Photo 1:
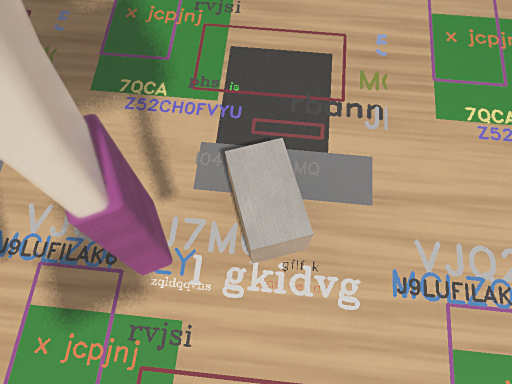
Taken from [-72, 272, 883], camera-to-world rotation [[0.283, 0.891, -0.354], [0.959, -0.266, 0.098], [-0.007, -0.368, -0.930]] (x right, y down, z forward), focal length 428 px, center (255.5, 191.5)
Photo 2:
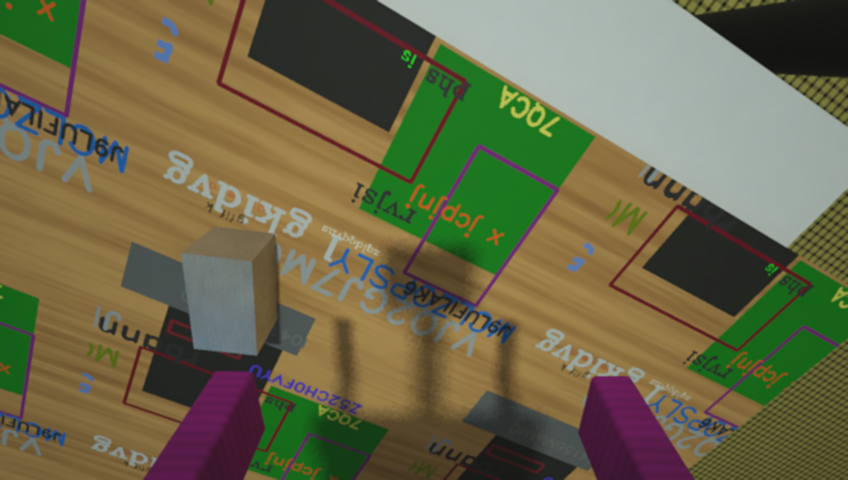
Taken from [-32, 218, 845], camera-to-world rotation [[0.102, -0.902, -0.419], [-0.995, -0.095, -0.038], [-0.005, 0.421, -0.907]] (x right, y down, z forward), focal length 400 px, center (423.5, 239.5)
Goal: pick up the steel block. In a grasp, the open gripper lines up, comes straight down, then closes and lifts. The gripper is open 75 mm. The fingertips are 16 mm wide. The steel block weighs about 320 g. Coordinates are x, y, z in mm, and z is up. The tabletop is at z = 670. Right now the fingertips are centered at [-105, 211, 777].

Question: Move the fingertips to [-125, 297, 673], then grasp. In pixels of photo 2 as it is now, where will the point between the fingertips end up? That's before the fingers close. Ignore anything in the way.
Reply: [241, 247]

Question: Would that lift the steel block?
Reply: Yes
